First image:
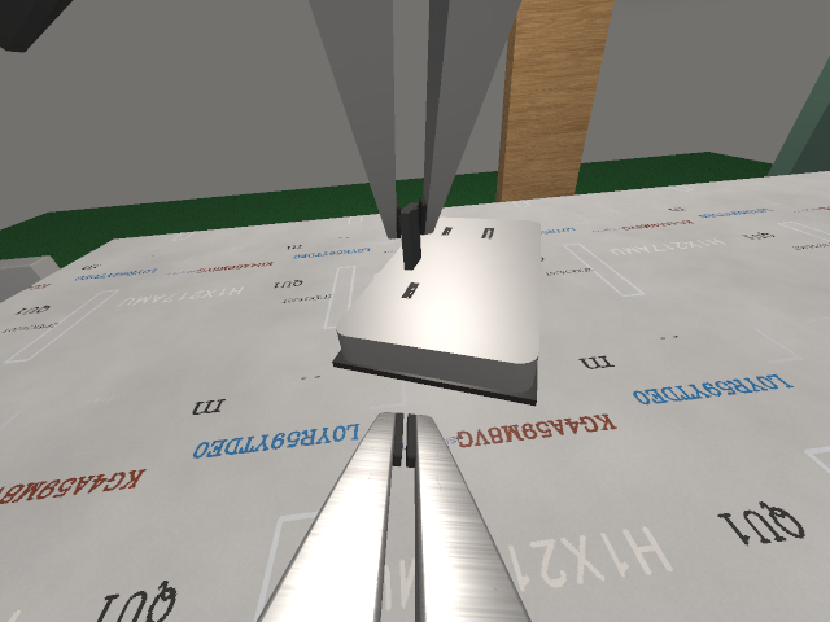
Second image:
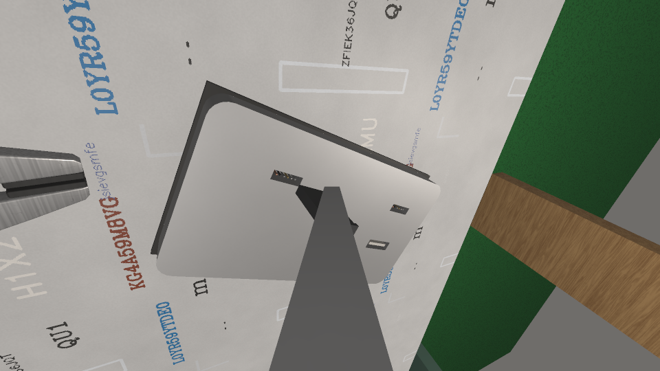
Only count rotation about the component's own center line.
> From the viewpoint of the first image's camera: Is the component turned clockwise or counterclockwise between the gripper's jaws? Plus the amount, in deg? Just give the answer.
Clockwise, 29 degrees
